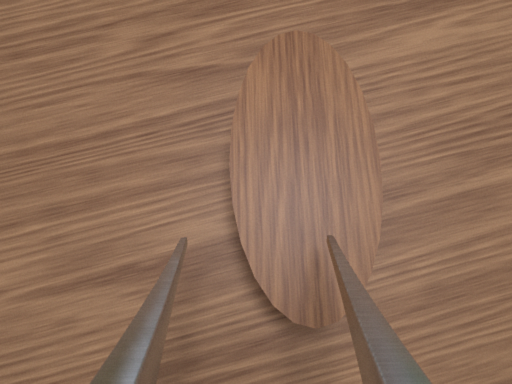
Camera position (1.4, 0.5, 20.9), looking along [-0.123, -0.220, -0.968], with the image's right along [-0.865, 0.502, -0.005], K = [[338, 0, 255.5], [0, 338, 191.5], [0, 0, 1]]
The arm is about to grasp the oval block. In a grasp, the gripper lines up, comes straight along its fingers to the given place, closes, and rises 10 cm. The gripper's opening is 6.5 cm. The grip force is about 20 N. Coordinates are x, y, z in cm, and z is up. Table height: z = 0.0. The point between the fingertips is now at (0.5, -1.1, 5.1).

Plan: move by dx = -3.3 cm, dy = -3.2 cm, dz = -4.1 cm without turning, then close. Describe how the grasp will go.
A finger hits the oval block on the way in.

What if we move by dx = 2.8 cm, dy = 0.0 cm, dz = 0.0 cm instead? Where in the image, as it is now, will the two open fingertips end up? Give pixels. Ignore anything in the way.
(133, 270) and (275, 268)

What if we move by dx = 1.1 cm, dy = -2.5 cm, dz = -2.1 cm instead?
(155, 215) and (276, 213)

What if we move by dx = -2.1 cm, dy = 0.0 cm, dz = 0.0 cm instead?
(226, 217) and (363, 216)

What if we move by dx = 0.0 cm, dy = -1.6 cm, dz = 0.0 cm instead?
(171, 210) and (308, 208)

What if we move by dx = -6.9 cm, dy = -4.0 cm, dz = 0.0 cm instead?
(270, 105) and (396, 103)

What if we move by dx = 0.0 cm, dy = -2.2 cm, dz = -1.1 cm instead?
(171, 205) and (298, 203)

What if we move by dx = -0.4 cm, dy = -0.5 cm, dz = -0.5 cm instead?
(191, 229) and (325, 227)
